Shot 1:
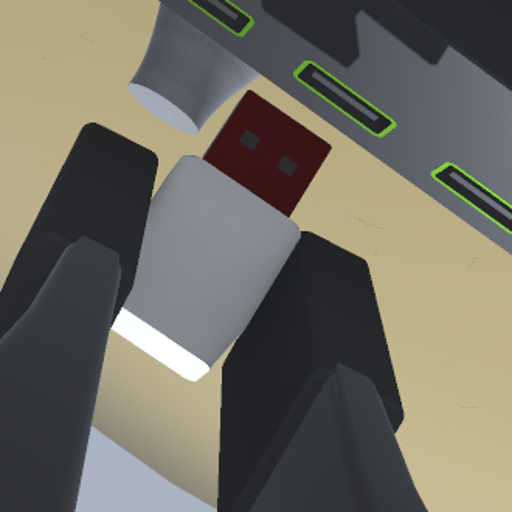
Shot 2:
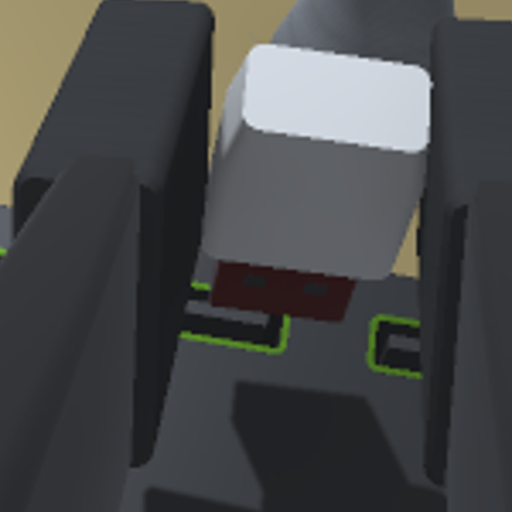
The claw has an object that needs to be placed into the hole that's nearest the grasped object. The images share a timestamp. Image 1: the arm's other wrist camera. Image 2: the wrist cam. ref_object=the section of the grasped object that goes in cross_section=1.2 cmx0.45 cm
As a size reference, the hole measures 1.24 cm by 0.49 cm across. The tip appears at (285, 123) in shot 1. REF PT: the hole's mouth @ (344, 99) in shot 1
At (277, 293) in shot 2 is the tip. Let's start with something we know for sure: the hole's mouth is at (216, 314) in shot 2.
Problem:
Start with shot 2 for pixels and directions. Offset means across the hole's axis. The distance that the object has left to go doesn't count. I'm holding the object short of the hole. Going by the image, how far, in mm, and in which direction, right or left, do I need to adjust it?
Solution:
4.8 mm, left
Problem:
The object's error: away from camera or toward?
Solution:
Toward the camera.
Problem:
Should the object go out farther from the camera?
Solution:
Yes
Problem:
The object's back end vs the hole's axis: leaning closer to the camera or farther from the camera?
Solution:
closer
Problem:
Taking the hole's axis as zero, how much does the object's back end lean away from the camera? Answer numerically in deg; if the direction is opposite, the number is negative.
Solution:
-2.0
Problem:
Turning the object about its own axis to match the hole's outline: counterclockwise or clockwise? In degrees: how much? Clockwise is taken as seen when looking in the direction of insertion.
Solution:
2.5 deg clockwise
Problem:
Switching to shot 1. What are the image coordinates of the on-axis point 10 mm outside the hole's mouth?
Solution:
(305, 162)
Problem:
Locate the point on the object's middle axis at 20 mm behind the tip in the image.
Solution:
(201, 255)
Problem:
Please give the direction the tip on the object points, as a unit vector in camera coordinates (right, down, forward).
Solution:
[0.49, -0.78, 0.40]
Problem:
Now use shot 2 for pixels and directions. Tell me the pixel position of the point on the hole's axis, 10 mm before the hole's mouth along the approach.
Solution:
(230, 258)
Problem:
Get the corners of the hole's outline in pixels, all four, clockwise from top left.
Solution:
(153, 280), (285, 303), (279, 349), (145, 326)
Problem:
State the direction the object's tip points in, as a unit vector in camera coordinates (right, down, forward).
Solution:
[-0.18, 0.55, 0.82]
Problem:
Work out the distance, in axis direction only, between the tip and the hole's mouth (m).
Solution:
0.0082
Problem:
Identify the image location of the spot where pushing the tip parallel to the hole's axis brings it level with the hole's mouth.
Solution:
(264, 338)
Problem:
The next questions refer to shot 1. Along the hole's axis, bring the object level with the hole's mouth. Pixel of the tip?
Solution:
(318, 71)
